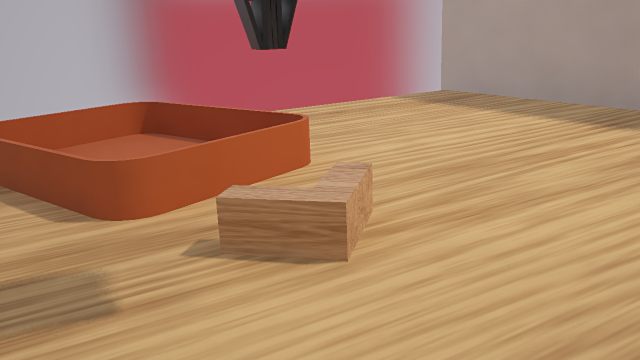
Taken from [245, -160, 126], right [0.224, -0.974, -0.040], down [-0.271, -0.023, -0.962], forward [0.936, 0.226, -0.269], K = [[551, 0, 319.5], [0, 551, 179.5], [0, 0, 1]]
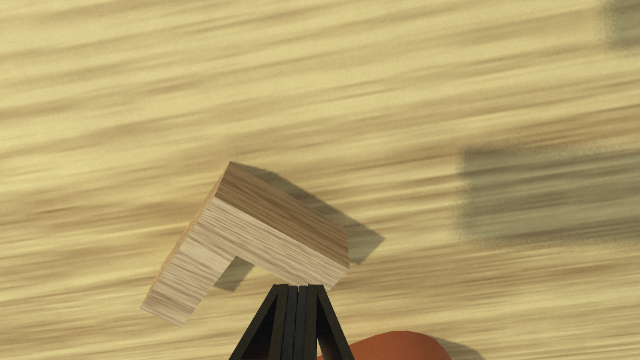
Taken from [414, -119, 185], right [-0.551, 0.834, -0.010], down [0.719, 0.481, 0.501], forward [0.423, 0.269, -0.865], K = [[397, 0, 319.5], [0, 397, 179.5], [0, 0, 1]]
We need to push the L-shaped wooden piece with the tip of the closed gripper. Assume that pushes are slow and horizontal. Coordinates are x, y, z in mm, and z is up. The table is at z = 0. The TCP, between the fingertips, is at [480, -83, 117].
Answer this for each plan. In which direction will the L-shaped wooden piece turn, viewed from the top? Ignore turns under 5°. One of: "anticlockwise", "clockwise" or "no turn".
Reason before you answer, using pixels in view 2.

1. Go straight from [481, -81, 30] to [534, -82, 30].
Center of mass: [237, 244]
Path: [312, 154] to [251, 234]
Looking along the push, its line passes 1 mm right of the center of mass.
That leaves almost no lever to turn it.
Answer: no turn
